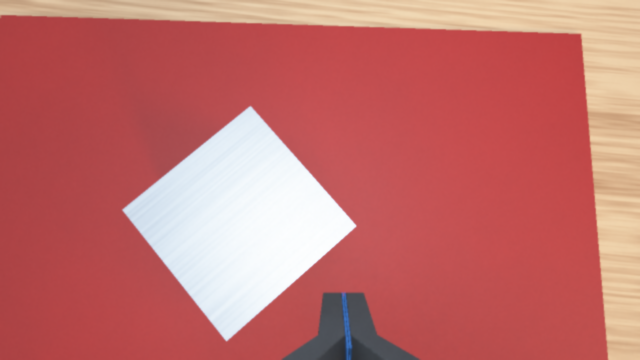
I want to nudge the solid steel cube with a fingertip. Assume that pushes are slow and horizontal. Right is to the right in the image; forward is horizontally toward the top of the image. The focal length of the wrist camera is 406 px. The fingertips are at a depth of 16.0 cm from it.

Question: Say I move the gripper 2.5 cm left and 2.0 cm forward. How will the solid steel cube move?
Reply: It slides along with almost no turn.
